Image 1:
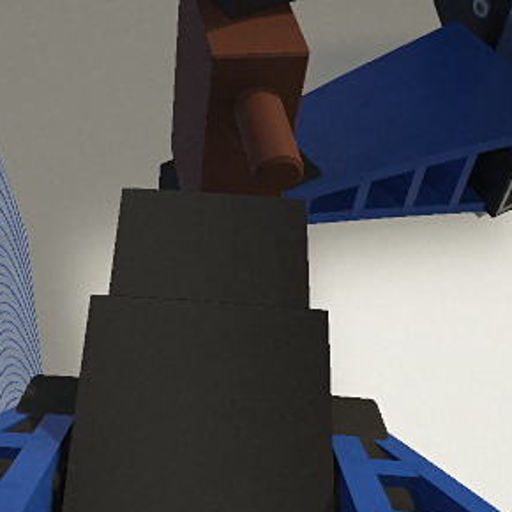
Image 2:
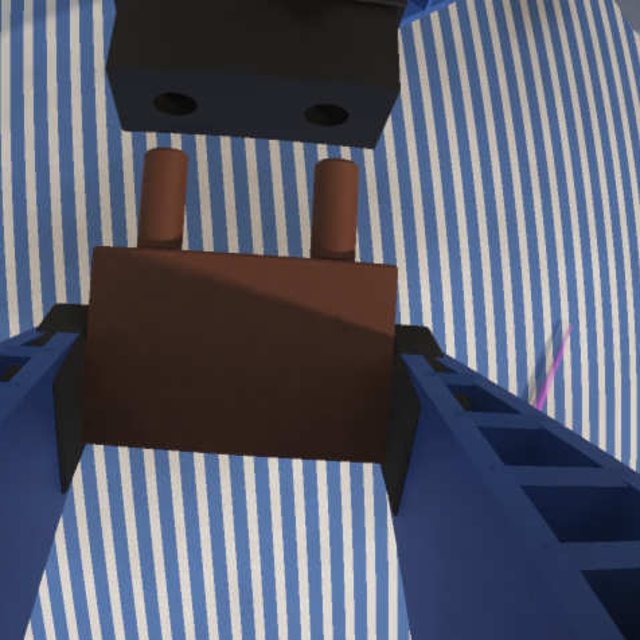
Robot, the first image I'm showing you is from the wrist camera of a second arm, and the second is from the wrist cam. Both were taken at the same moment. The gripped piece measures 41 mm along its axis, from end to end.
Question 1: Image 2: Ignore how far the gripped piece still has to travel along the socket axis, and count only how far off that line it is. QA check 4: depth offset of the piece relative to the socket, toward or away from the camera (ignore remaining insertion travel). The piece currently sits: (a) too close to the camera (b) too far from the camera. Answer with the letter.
a
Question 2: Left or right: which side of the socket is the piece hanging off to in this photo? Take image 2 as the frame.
right
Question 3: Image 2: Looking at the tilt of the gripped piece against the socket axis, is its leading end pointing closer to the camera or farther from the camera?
Closer
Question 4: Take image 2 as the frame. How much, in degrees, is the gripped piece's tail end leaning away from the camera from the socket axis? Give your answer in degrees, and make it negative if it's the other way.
12
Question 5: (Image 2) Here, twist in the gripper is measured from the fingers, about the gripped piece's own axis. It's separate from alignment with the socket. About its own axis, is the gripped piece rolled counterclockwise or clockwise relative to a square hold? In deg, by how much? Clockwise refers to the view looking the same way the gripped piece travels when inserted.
0 degrees
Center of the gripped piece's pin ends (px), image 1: (268, 240)
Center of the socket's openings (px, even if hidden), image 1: (204, 314)
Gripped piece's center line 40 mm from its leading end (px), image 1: (215, 57)
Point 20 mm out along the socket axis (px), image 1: (210, 199)
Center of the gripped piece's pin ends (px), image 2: (251, 156)
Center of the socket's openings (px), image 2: (250, 108)
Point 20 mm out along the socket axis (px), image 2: (242, 224)
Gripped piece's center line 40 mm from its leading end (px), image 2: (233, 443)
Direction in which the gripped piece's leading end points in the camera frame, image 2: [0.06, -1.00, -0.03]
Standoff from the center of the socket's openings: 12.7 mm
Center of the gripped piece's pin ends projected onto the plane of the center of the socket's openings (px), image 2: (256, 82)
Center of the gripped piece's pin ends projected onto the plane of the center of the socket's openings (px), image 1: (268, 315)
